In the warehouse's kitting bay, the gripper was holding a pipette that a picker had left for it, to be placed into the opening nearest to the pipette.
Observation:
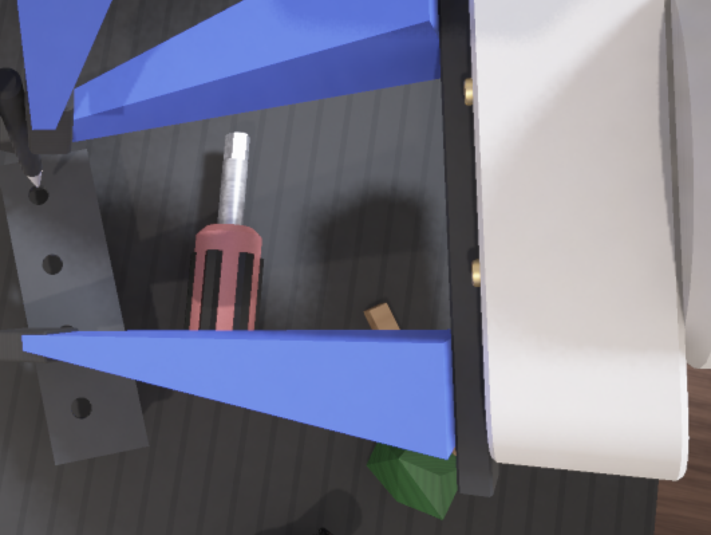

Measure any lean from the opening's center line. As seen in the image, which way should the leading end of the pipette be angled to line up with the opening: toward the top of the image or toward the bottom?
bottom
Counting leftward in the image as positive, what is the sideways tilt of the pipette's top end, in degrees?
2°
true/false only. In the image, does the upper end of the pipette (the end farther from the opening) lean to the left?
true
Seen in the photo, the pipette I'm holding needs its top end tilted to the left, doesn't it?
No
